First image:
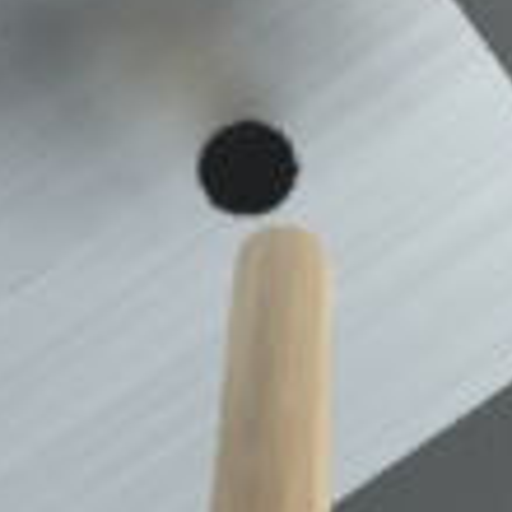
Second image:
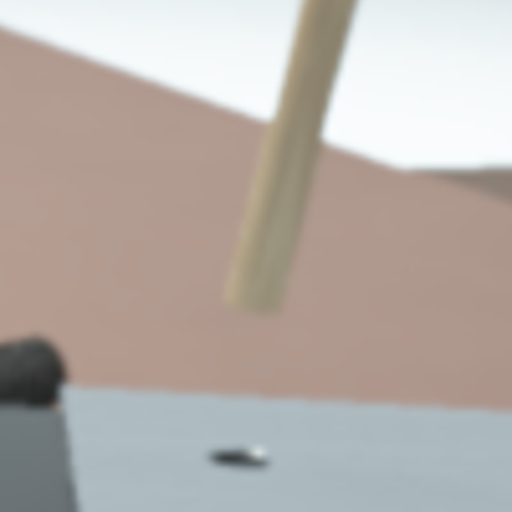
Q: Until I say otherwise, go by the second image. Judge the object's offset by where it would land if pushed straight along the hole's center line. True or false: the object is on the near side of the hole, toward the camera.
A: False
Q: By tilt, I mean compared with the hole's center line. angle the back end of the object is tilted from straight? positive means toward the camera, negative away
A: -3°
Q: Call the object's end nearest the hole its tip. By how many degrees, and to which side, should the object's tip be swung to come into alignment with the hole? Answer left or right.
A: 9 degrees, right
